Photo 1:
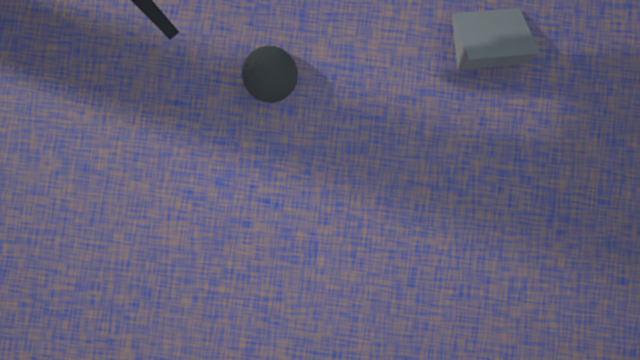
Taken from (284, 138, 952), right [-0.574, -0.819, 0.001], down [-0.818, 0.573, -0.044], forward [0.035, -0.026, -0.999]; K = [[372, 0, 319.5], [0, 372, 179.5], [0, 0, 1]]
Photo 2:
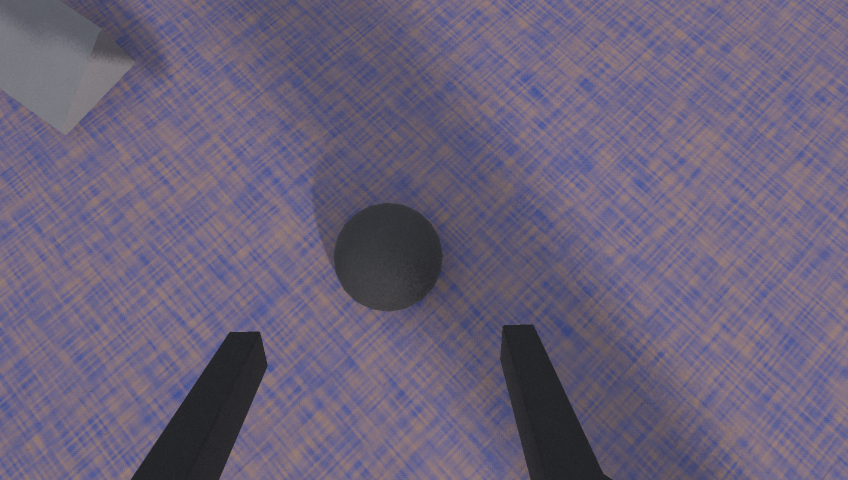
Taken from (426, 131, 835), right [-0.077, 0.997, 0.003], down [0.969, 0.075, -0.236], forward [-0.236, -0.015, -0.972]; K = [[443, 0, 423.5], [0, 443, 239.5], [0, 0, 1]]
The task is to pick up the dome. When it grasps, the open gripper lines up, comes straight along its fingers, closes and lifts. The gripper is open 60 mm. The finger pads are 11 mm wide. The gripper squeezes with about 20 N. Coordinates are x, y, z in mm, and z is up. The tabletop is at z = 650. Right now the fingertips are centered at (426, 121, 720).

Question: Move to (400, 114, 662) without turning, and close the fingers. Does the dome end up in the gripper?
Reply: No.

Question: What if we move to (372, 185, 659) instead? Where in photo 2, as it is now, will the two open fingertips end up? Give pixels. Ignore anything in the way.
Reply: (490, 226) and (634, 223)

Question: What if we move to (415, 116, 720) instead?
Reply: (251, 305) and (482, 299)

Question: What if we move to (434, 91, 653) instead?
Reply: (245, 363) and (396, 359)

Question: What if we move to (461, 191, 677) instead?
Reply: (503, 476) and (686, 470)

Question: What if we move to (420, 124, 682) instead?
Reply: (314, 331) and (491, 327)

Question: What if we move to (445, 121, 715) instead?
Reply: (258, 427) and (495, 420)
